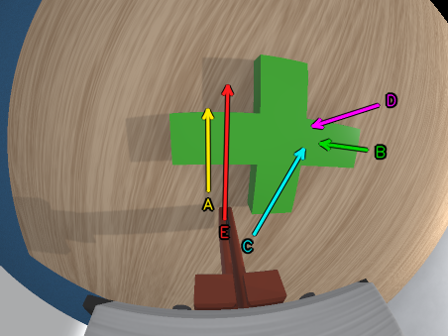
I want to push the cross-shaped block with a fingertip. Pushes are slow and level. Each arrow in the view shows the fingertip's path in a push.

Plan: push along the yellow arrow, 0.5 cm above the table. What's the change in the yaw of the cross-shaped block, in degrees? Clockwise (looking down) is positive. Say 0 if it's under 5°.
32
